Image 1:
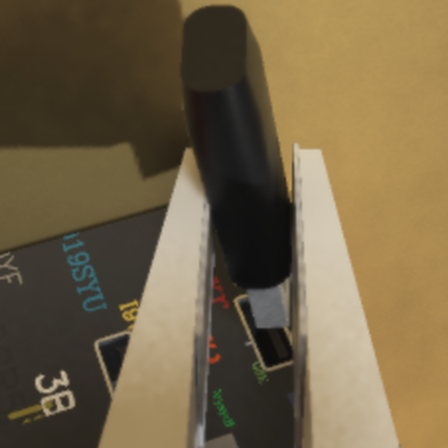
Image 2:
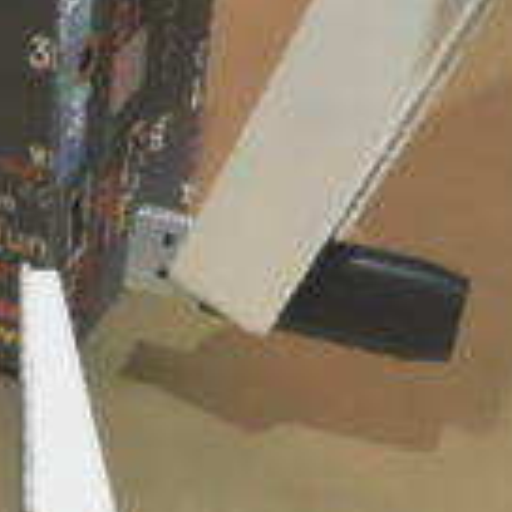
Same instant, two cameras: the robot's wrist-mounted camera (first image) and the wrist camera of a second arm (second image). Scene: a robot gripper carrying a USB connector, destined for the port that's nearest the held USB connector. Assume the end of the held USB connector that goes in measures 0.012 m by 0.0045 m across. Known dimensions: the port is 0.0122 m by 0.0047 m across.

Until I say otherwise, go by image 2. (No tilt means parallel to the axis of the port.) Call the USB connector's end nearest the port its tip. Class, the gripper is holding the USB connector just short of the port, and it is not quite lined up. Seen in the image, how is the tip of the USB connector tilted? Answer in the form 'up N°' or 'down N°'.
down 4°
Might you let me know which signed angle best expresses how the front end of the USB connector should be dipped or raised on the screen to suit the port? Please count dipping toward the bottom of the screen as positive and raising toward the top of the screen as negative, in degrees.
-4°
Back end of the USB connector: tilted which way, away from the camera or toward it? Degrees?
Away from the camera, 8°
